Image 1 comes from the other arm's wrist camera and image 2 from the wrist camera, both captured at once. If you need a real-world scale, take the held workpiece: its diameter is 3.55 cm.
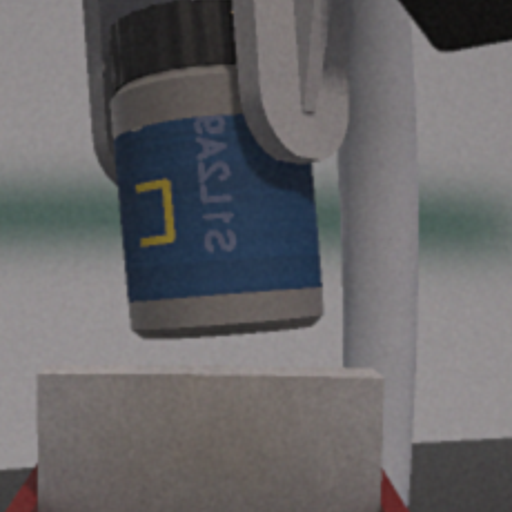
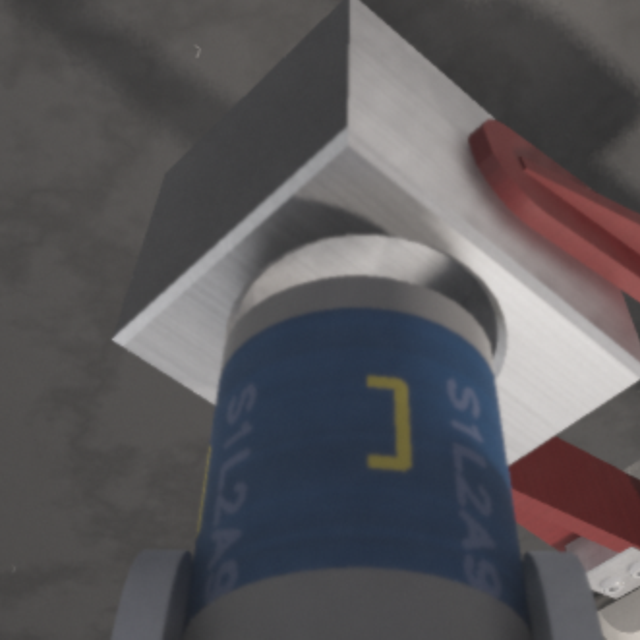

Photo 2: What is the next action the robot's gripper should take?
Tilt the held workpiece's rear end 7.4 deg towards the camera, pivoting on its leading end. Shift the held workpiece 1 mm right and 5 mm away from the camera. Then slide it straight in.
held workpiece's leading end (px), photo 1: (228, 331)
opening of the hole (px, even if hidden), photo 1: (213, 367)
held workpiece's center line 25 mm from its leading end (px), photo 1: (216, 196)
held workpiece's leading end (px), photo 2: (357, 355)
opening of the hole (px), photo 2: (366, 346)
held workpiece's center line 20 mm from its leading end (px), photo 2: (357, 497)
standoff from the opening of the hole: 7 mm
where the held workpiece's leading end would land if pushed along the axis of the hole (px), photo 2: (357, 320)
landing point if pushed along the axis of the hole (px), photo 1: (227, 367)

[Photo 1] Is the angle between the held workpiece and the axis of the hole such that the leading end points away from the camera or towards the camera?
away

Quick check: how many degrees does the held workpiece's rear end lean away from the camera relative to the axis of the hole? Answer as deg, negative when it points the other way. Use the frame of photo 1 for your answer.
-5.2

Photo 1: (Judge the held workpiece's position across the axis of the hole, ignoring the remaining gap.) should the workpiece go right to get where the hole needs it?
no

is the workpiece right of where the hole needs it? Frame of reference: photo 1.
yes
